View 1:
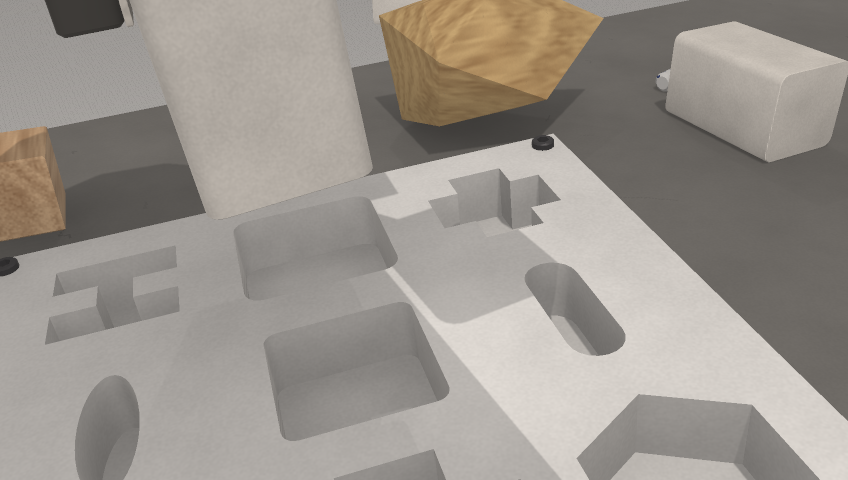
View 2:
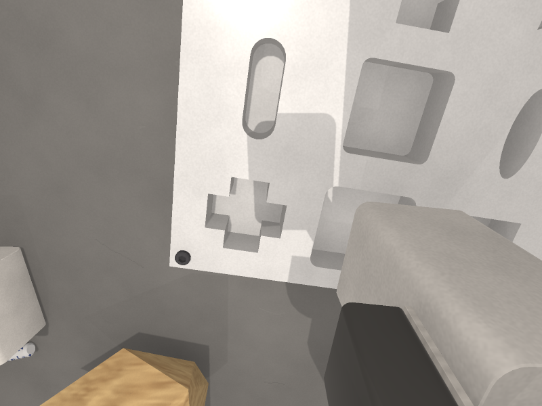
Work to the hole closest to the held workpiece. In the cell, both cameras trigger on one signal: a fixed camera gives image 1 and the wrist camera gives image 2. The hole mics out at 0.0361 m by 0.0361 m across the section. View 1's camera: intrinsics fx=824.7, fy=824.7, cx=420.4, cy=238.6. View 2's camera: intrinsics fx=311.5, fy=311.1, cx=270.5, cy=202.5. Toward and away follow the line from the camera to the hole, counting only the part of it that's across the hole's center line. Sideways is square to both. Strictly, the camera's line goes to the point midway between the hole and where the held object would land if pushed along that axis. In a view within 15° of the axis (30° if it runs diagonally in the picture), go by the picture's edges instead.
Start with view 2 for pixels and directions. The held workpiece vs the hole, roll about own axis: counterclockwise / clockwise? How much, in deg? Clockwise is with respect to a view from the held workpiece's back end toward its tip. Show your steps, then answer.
Across its tip, its midline runs from (385, 302) to (415, 205)
Matched to the hole, that would run from (383, 302) to (417, 205)
So it's rolled about 2° counterclockwise
Answer: Counterclockwise, 2°
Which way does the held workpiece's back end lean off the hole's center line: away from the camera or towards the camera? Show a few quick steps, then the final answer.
Tip at (399, 257)
30 mm back along its center line: (456, 326)
If it were straight, that would be at (449, 325)
The difference has a component of 3.8 px away from the camera
At about 3.34 px/mm, that's 3.8 / 3.34 = 1.1 mm
Its back end leans asin(1.1 / 30) = 2° that way, so its tip points towards the camera
Answer: Away
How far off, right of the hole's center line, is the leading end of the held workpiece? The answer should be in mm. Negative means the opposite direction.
6.4
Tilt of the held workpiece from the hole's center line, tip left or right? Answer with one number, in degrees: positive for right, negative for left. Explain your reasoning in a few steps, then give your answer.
Tip at (399, 257)
30 mm back along its center line: (456, 326)
If it were straight, that would be at (449, 325)
The difference has a component of 5.7 px right
At about 4.58 px/mm, that's 5.7 / 4.58 = 1.2 mm
Its back end leans asin(1.2 / 30) = 2° that way, so its tip points left
Answer: -2
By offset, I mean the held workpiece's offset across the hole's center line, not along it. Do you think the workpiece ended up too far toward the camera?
Yes
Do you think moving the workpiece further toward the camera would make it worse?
Yes
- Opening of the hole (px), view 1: (312, 244)
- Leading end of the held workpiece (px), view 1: (279, 162)
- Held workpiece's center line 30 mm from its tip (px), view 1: (242, 31)
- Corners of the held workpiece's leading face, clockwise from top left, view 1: (193, 152), (338, 110), (377, 173), (208, 224)
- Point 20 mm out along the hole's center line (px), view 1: (296, 172)
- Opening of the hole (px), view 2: (361, 233)
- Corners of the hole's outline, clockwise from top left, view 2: (327, 184), (419, 198), (391, 277), (308, 265)
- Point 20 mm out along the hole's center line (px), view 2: (377, 260)
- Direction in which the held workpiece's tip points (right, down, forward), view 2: [-0.06, -0.37, 0.93]
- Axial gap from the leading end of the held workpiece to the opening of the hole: 26.1 mm
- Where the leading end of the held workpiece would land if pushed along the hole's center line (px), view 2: (373, 222)
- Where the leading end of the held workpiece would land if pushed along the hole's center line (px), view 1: (301, 259)
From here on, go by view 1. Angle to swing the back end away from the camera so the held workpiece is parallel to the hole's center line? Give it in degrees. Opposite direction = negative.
0
